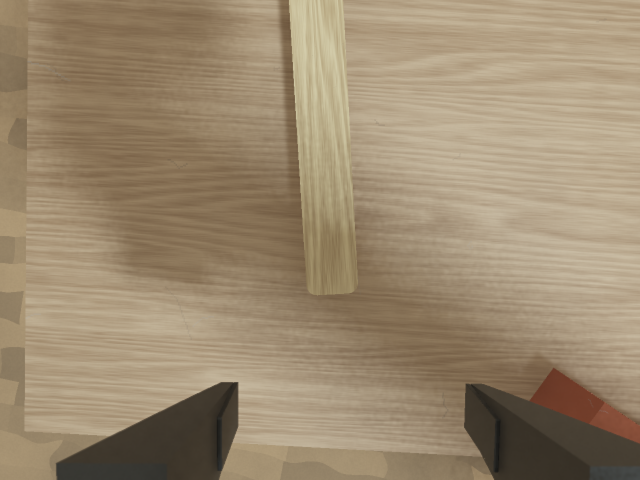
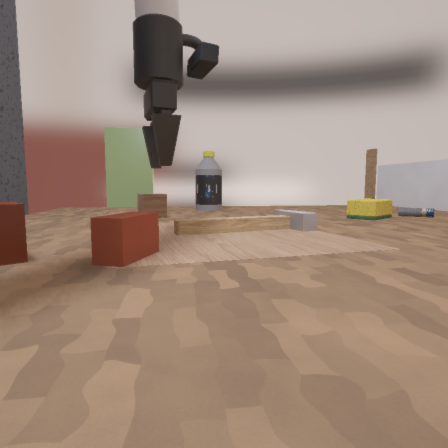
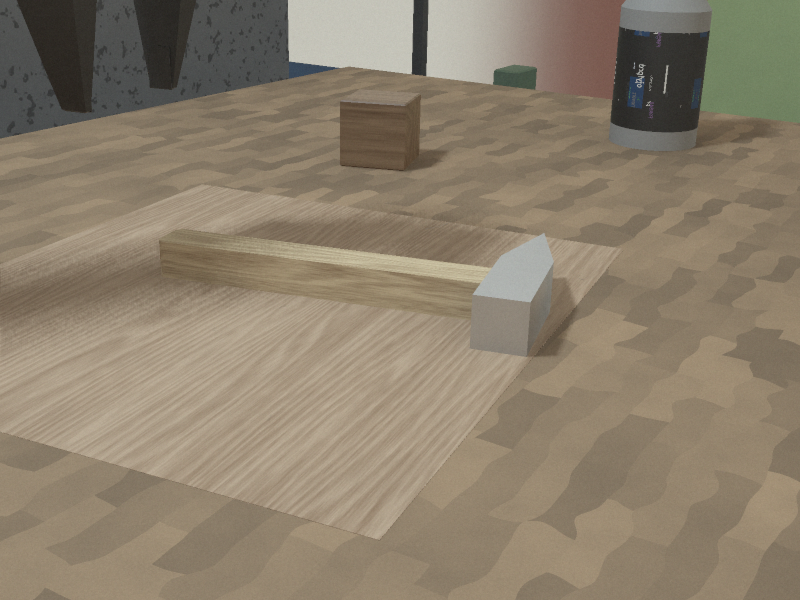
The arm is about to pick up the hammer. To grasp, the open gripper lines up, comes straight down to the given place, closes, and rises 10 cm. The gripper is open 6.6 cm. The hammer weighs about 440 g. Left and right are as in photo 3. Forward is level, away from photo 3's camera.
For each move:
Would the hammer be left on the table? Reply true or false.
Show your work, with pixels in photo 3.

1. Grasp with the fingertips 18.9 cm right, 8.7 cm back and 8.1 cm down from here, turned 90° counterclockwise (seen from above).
Open fingertips: (442, 312) and (583, 337)
Their height above the table: 0.7 cm
Way in: clear.
The fingers overlap it by 1.9 cm from their tips.
Width at the pads: 2.6 cm
Once gripped, the pads press on it about 5° from head-on.
Weight: about 440 g
Center of mass: (497, 292), 2.6 cm horizontally from the middle of where it's gripped
The pads can hold that.
Answer: false
